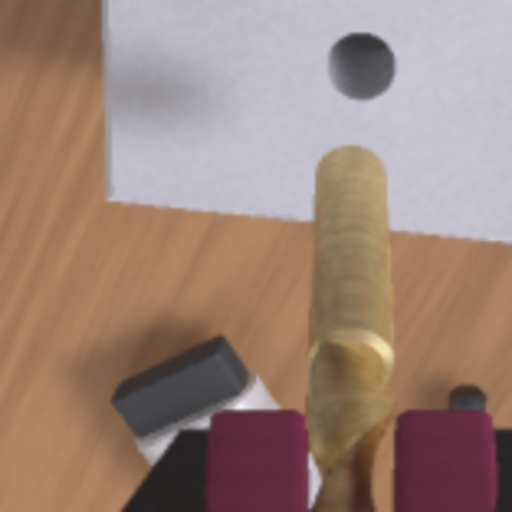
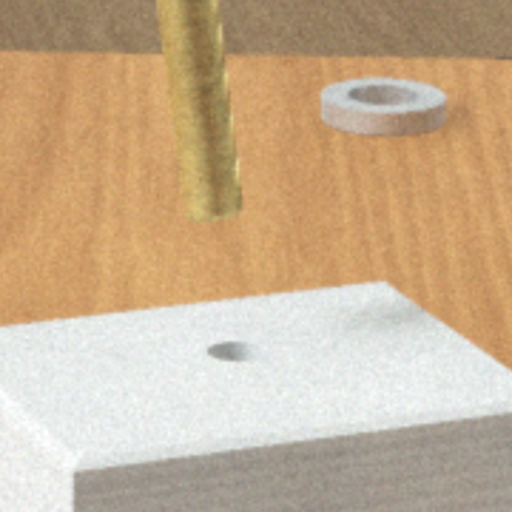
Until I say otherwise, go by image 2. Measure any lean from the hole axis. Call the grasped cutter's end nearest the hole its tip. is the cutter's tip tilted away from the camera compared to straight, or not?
no
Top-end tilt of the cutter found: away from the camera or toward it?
The top end is tilted 4° away from the camera.
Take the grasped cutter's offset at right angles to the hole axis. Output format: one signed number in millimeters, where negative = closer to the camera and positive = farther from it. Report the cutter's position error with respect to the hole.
4.7
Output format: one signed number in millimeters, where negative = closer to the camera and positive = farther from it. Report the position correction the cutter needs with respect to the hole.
-4.7
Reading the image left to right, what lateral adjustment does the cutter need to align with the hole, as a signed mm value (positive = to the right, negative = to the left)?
+2.6 mm
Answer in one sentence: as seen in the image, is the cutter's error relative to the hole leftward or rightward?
Its error is leftward.
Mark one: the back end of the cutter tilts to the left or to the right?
left
